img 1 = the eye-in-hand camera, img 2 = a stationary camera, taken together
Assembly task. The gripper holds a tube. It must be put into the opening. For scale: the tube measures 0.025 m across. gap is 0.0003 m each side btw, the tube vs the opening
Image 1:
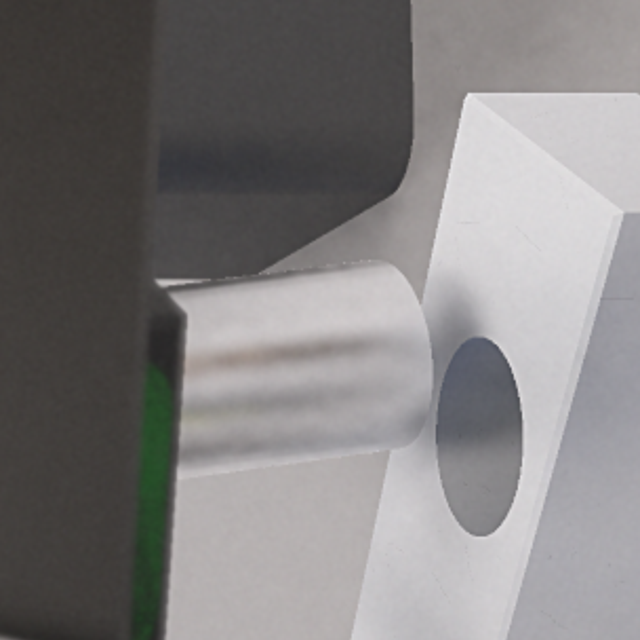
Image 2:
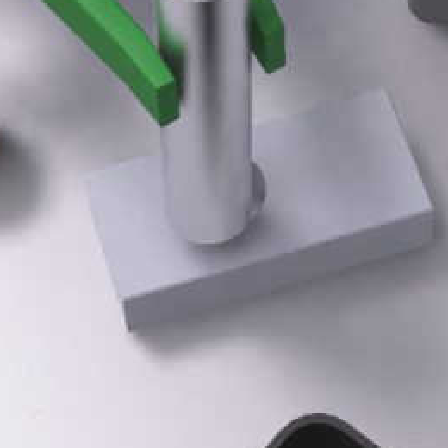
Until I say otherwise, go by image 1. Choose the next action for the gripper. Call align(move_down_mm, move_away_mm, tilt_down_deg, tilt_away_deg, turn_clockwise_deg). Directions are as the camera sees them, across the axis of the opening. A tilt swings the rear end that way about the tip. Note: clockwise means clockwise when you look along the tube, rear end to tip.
align(10.6, -5.1, -7, 6, 0)
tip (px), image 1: [383, 354]
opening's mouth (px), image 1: [476, 436]
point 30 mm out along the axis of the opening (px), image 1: [242, 436]
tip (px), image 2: [207, 208]
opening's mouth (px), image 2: [222, 189]
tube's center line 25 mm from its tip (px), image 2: [206, 154]
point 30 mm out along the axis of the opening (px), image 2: [219, 139]
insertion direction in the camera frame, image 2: [-0.02, 0.48, 0.88]
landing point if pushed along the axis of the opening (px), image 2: [209, 223]
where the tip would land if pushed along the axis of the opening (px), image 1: [460, 354]
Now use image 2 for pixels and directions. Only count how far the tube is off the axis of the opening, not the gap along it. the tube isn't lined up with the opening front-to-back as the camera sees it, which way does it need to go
back, away from the camera
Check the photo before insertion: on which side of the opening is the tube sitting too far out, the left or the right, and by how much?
The left, 4.6 mm
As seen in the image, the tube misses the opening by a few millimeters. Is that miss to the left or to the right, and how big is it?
To the left, 4.6 mm
